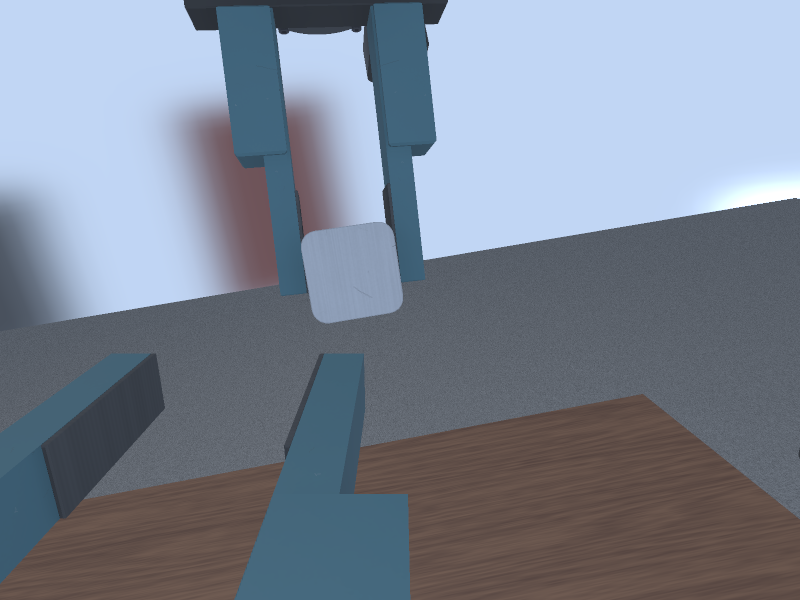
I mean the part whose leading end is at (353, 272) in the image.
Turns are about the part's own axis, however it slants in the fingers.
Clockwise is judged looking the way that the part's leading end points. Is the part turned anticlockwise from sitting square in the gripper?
no
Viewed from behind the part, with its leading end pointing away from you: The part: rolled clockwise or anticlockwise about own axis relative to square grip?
clockwise
